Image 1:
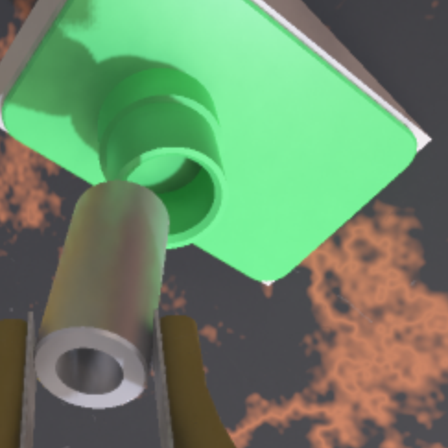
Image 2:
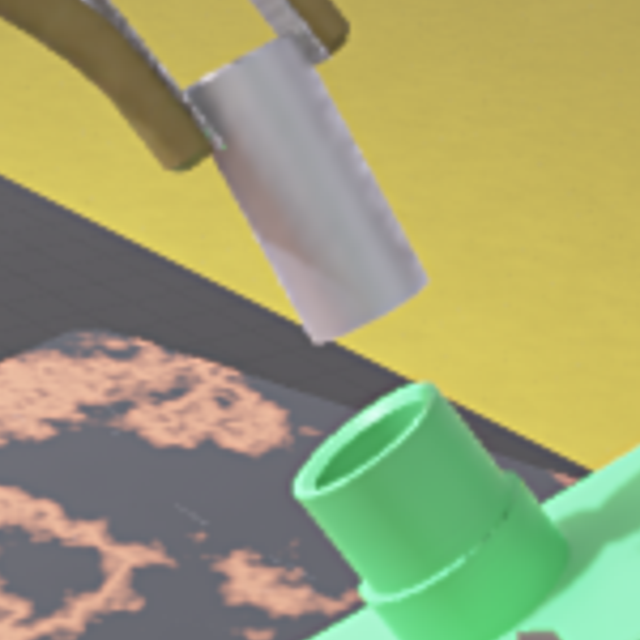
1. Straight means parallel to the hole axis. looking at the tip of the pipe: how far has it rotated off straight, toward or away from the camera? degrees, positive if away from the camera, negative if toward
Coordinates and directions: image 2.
-3°
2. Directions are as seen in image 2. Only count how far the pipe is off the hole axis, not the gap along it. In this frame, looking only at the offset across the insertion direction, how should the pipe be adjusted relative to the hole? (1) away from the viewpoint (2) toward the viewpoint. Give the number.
1
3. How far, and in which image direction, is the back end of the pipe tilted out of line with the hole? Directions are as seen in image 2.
9° to the right
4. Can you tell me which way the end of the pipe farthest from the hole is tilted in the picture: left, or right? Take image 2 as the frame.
Right
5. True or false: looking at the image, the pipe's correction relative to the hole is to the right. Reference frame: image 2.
False
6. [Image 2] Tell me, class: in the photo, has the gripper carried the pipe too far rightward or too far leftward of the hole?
It has carried it too far rightward.
